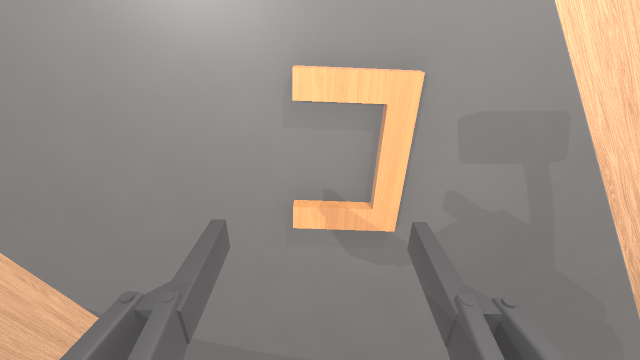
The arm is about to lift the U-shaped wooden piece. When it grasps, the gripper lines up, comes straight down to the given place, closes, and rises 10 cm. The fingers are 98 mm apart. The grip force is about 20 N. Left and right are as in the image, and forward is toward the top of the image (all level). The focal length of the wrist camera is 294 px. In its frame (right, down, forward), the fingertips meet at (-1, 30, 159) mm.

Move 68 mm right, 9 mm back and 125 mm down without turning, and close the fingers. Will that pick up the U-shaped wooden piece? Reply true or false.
true

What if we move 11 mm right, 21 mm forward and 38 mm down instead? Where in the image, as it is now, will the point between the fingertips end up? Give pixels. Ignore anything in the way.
(337, 169)

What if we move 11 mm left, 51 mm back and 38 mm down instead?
(304, 258)
